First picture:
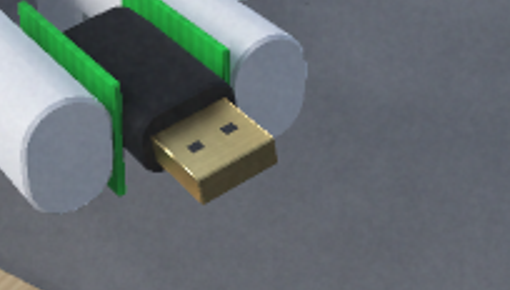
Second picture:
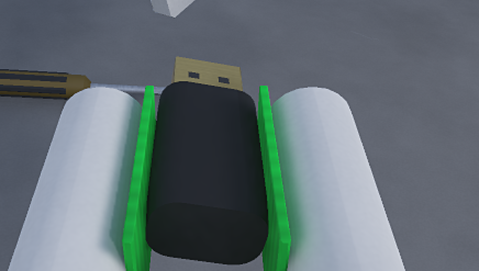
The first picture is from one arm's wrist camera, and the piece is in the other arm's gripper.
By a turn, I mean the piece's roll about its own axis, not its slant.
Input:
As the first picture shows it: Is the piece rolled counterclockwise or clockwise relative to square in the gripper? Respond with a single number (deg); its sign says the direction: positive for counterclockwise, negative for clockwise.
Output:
11
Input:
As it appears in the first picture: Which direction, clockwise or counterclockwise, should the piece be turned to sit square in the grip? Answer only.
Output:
Clockwise
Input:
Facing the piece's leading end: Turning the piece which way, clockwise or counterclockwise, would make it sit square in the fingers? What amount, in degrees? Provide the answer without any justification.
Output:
Clockwise, 11°
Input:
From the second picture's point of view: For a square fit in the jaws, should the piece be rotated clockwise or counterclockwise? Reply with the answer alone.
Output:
Counterclockwise
